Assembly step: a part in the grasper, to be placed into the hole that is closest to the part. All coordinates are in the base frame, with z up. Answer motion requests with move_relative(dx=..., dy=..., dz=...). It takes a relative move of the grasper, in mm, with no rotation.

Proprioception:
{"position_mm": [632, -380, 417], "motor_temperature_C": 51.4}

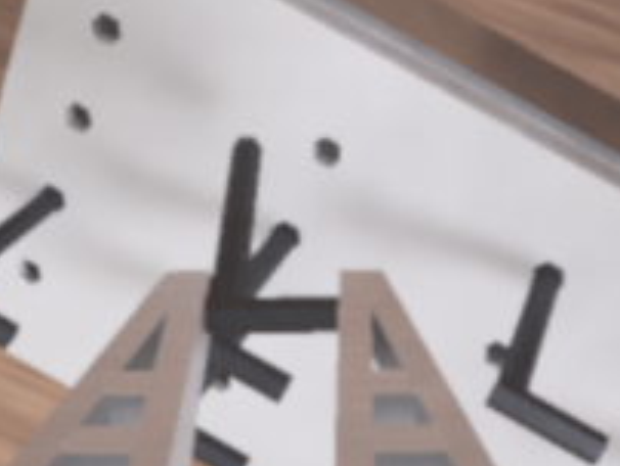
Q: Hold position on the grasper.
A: move_relative(dx=0, dy=0, dz=0)
